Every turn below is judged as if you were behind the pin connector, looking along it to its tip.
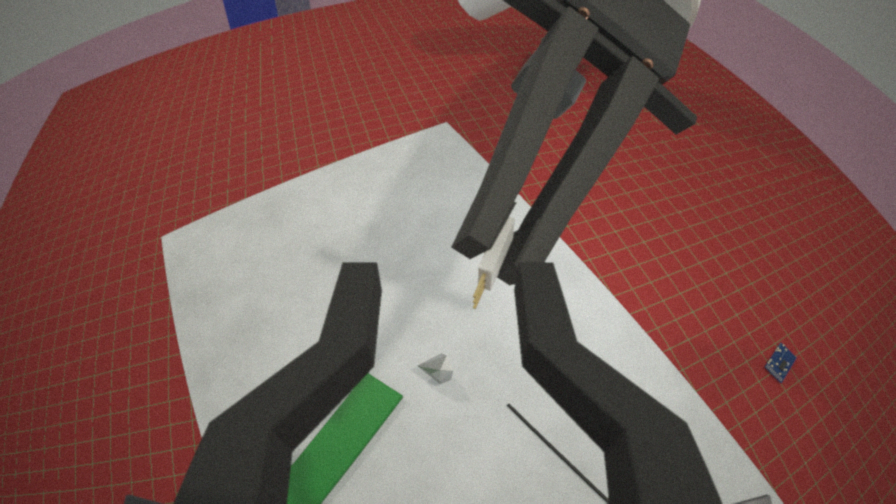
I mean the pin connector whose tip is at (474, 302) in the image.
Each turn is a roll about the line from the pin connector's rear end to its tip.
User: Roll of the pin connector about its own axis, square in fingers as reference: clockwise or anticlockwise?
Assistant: clockwise
